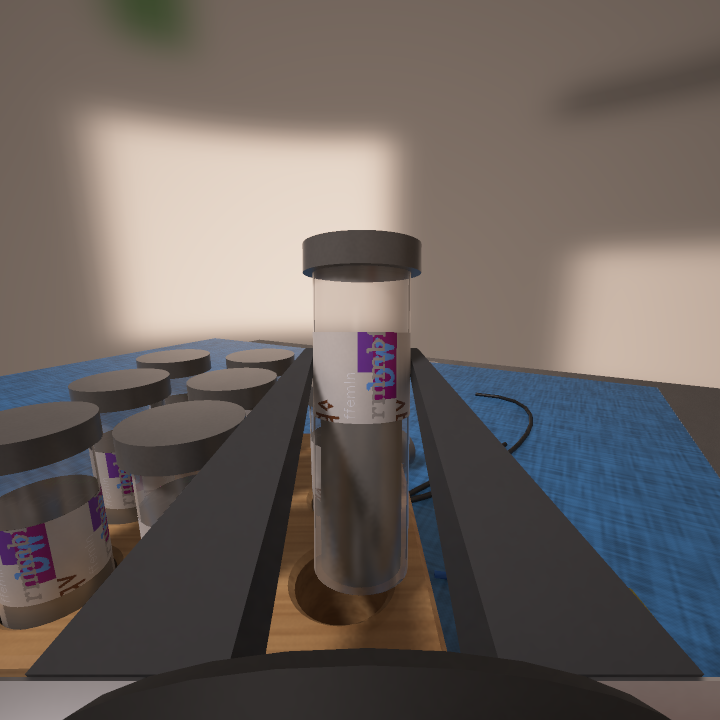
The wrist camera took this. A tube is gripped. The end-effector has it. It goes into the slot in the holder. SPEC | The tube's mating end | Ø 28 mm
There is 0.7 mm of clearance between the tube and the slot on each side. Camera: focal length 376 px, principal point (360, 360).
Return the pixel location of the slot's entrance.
(342, 577)
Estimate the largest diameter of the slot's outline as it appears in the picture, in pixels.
95
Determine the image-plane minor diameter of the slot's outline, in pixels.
74
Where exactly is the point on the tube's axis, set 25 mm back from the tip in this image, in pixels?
(361, 485)
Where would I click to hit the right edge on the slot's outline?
(389, 576)
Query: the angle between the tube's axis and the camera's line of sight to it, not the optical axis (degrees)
57
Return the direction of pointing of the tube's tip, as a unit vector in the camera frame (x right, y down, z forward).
[0.00, 1.00, 0.07]
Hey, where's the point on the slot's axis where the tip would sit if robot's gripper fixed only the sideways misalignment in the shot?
(341, 560)
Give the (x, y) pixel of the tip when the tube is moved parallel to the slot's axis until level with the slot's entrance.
(361, 583)
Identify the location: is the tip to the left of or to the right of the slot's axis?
right
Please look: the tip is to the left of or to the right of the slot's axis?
right
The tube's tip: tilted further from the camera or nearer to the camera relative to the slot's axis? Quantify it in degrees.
9° nearer
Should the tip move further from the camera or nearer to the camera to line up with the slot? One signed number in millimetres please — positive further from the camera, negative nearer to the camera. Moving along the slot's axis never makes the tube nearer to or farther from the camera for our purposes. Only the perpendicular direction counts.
2.6
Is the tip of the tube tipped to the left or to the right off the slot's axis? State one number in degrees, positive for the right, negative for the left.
-1
